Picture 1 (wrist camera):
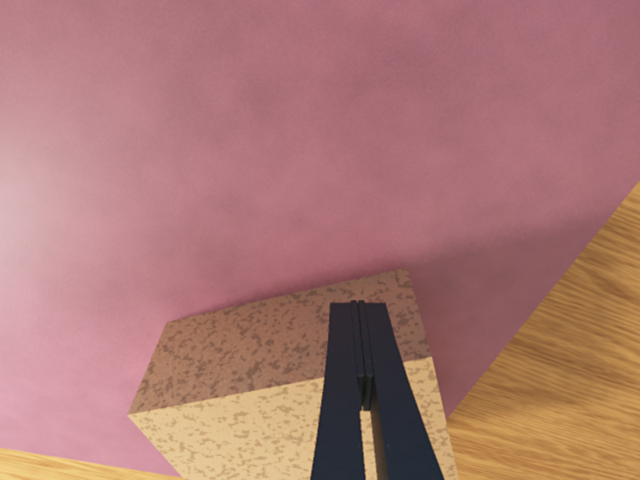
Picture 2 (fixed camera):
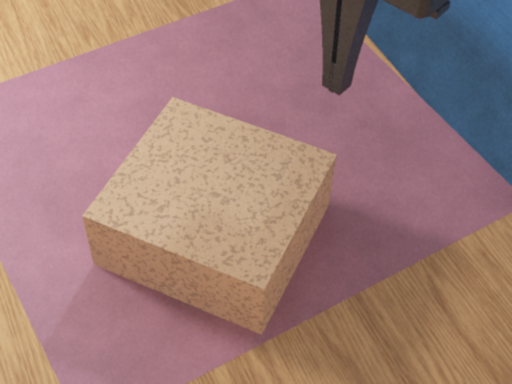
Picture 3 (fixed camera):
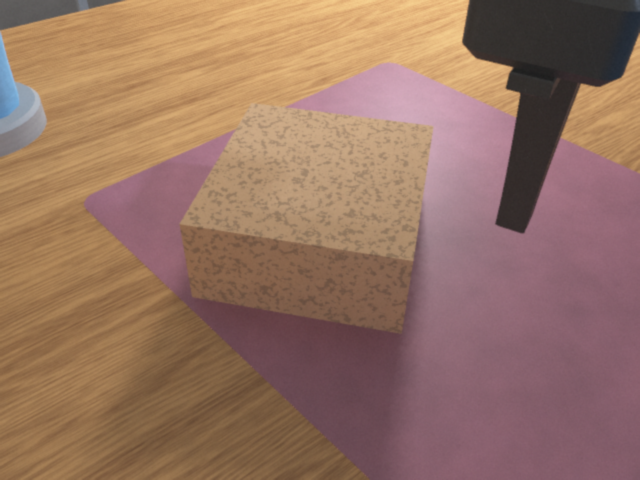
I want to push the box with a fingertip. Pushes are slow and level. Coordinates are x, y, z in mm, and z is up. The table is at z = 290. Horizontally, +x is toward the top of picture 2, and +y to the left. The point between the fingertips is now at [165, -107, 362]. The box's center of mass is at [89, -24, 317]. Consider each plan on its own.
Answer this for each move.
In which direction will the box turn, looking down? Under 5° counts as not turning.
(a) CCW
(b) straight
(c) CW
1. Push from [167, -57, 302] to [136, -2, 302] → a
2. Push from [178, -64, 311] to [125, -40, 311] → b
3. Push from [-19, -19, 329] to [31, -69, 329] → a
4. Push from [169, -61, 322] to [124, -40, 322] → b
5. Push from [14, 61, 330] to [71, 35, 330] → c
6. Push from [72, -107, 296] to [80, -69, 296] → b
